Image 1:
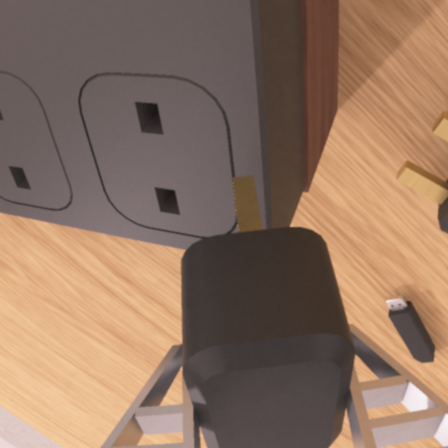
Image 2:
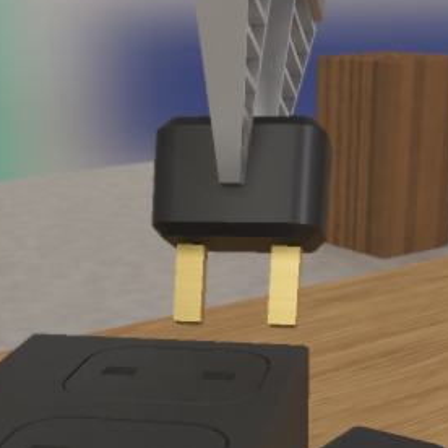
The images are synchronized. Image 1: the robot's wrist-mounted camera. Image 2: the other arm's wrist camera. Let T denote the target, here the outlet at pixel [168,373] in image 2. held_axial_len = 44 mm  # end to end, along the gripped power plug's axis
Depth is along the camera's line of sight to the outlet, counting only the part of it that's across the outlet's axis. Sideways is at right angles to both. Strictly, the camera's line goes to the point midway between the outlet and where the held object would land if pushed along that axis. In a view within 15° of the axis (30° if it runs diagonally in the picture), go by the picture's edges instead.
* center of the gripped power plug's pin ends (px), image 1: x=248, y=229
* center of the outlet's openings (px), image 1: x=158, y=162
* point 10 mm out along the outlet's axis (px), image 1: x=137, y=191
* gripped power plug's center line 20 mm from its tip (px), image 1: x=258, y=304
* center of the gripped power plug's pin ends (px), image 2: x=235, y=325
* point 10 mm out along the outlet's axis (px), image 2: x=165, y=328
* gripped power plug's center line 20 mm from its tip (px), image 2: x=240, y=236
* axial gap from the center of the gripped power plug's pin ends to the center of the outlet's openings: 4.6 mm
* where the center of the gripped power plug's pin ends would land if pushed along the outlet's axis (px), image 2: x=235, y=345
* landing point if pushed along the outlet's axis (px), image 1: x=254, y=214

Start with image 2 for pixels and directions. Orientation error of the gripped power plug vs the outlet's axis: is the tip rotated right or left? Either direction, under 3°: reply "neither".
left

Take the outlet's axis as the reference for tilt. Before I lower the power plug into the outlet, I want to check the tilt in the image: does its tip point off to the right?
No

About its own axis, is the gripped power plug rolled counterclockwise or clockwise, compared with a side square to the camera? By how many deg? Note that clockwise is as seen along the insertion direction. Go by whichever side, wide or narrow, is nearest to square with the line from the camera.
12° clockwise

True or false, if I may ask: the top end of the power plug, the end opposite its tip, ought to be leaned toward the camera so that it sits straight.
True

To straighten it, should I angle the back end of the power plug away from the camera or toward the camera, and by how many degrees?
Toward the camera, 23 degrees

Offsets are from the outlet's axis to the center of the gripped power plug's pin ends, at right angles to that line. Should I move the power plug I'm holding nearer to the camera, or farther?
I should move it nearer.
